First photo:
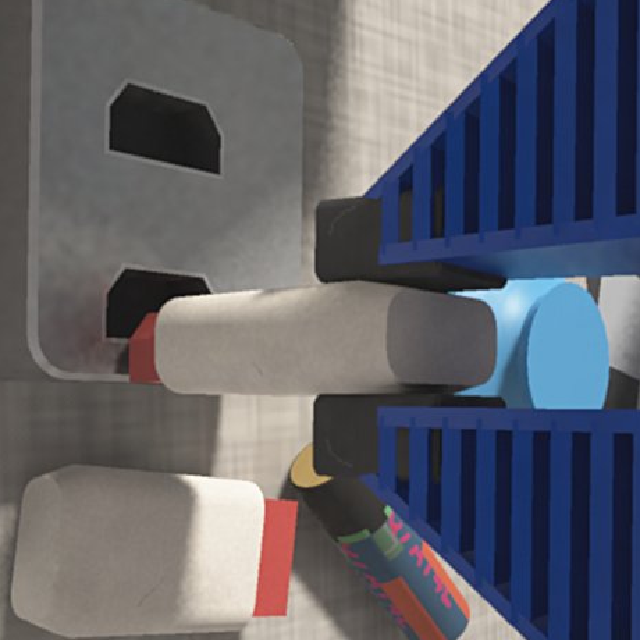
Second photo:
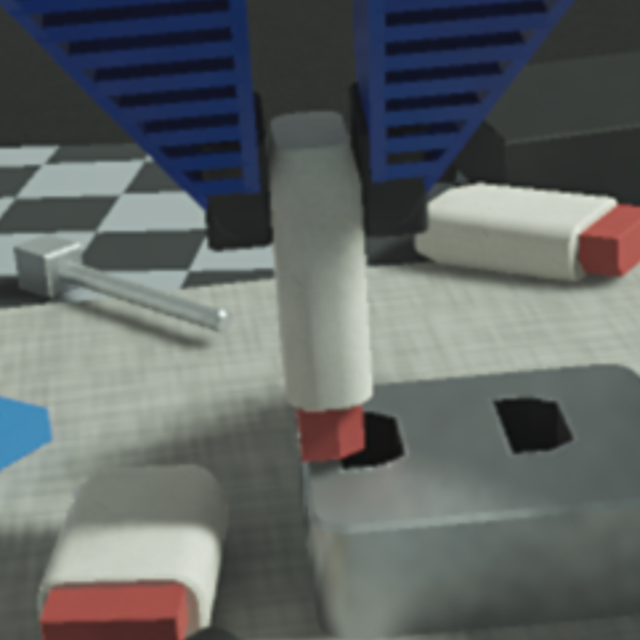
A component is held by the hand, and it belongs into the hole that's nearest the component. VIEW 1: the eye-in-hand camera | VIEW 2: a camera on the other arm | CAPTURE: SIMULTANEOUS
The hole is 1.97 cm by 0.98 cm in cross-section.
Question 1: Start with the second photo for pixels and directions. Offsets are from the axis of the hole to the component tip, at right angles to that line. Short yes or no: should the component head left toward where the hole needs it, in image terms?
No
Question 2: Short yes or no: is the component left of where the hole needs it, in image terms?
Yes
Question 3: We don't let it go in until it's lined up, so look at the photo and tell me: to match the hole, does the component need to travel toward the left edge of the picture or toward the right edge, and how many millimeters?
Toward the right edge, 6 mm
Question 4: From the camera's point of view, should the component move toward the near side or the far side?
Toward the far side.
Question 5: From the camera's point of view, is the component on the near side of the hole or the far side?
The near side.
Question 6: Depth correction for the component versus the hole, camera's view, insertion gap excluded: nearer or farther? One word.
farther
